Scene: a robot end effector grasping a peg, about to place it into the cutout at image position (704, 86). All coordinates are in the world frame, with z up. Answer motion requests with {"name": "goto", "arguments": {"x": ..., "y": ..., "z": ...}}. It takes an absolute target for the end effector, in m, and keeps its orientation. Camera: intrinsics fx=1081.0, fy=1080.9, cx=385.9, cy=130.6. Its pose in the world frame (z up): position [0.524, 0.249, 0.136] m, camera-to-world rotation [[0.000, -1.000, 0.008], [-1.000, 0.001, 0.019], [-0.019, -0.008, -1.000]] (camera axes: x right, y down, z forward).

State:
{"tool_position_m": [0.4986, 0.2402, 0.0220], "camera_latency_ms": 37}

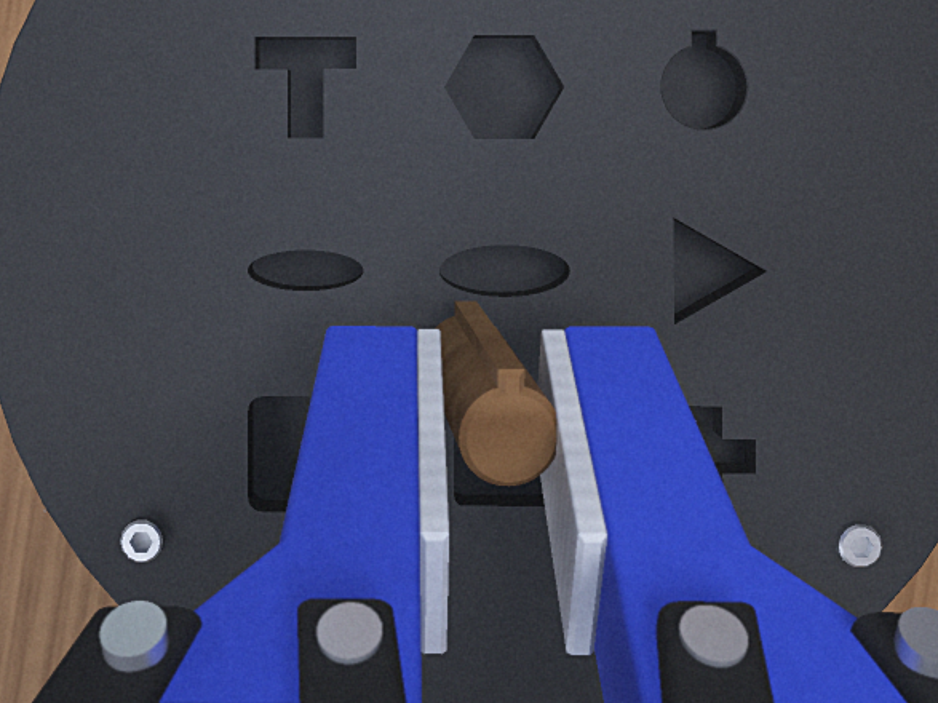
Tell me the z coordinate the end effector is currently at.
0.0220

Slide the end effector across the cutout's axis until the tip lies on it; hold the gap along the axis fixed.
{"name": "goto", "arguments": {"x": 0.5292, "y": 0.2125, "z": 0.0220}}
